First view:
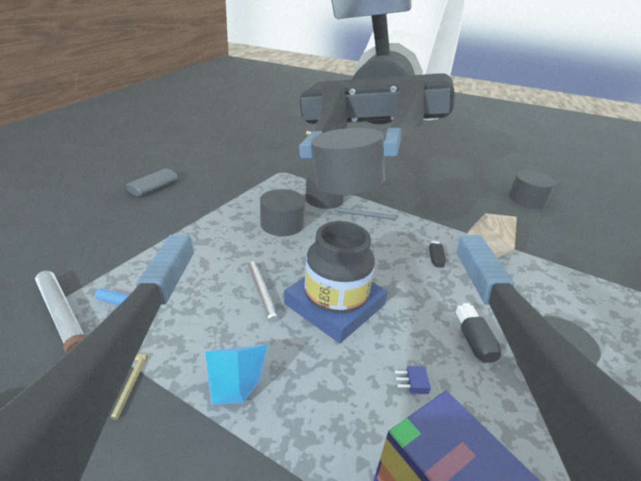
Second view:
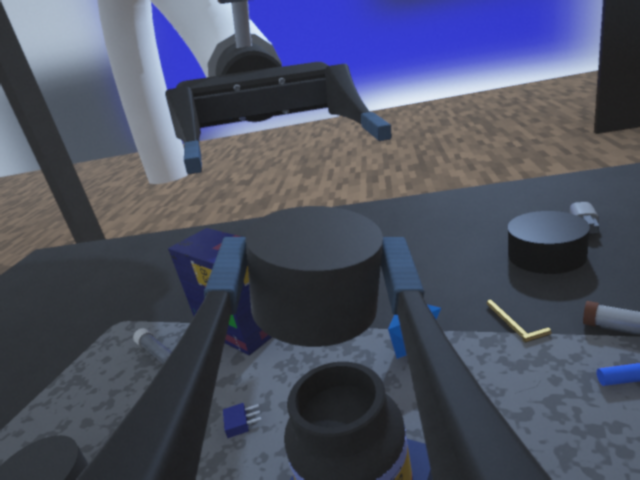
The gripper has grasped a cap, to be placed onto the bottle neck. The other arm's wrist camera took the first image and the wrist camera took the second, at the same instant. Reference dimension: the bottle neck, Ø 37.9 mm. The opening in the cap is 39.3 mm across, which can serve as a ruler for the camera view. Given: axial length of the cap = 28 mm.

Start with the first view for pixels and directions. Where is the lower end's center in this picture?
[350, 181]

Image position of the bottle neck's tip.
[343, 235]

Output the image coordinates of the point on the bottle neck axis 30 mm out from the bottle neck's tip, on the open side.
[348, 196]

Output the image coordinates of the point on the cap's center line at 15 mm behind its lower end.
[348, 158]

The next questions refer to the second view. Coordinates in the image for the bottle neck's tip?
[335, 394]

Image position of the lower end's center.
[314, 305]

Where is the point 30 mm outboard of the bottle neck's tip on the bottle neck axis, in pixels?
[320, 331]

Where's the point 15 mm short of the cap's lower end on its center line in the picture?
[314, 267]

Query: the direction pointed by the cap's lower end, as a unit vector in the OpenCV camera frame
[0.00, 0.88, 0.48]

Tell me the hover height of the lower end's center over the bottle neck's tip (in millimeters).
41

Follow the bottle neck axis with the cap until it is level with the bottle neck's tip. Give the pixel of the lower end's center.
[335, 393]

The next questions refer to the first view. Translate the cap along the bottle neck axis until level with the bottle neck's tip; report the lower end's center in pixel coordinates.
[343, 235]

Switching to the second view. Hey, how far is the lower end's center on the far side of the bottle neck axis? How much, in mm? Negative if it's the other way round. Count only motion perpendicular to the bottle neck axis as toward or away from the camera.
0

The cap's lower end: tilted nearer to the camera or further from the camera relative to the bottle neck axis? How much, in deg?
4.4° further

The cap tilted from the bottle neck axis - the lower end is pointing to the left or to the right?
Left
